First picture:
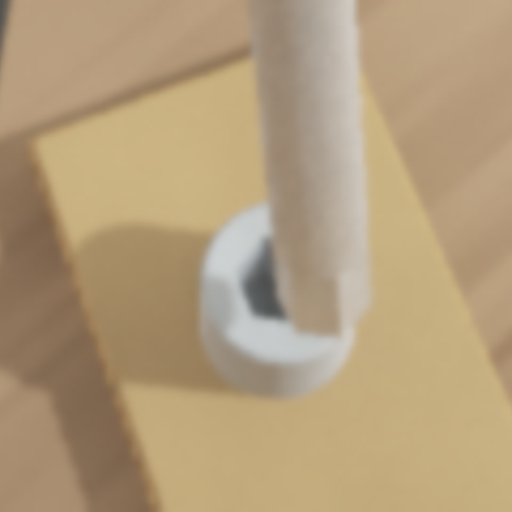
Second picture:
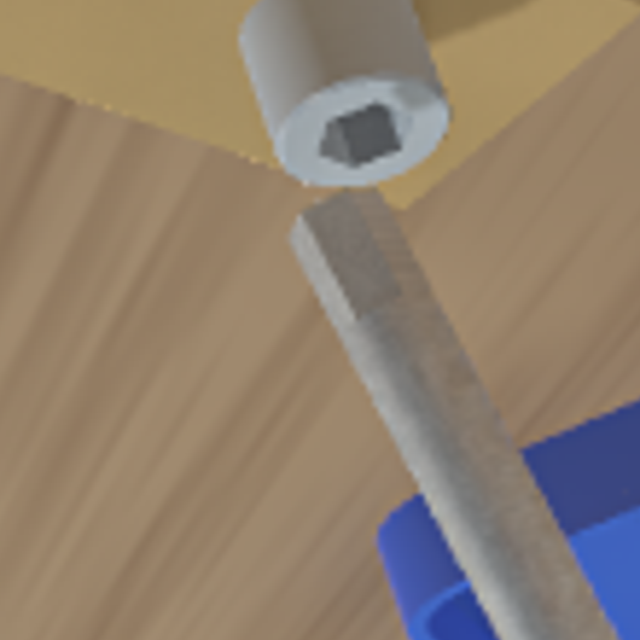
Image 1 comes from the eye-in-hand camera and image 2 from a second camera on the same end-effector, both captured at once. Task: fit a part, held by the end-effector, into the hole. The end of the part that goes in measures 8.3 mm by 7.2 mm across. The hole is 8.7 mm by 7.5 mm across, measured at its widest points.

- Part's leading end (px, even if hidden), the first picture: (324,302)
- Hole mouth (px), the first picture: (281,279)
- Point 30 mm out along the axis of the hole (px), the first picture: (294,152)
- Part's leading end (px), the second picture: (331,209)
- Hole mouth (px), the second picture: (365,135)
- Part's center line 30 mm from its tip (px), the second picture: (506,539)
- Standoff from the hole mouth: 8.0 mm
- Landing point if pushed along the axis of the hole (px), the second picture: (302,127)
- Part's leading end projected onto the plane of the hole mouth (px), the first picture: (320,331)
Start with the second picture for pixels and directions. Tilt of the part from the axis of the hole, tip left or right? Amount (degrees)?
Left, 8°
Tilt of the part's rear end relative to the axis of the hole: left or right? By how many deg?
Right, 8°
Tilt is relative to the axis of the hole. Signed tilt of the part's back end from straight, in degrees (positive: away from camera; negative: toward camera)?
+12°
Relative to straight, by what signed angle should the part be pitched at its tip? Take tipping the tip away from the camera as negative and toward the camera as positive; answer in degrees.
-12°
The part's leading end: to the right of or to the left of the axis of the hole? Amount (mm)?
Left, 4.6 mm
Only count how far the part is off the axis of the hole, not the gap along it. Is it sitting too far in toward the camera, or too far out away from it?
Too far in toward the camera
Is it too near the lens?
Yes
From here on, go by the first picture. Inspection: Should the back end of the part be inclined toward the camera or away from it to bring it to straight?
The back end should be inclined 13° toward the camera.
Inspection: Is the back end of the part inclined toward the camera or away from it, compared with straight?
The back end is inclined 13° away from the camera.
